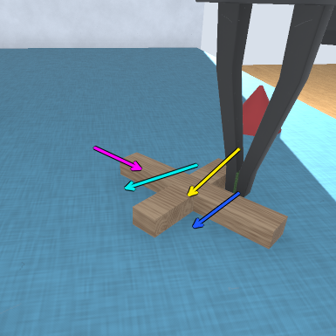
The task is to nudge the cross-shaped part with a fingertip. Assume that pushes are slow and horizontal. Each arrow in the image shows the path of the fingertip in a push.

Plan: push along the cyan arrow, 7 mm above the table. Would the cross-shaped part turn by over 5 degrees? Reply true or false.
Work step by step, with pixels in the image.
The push goes from [196, 165] to [126, 188].
In the image, it goes mostly left.
The center of mass is at [191, 192].
The push's line passes above the center of mass.
Pushing left, above the center of mass, turns it counterclockwise.
Answer: true
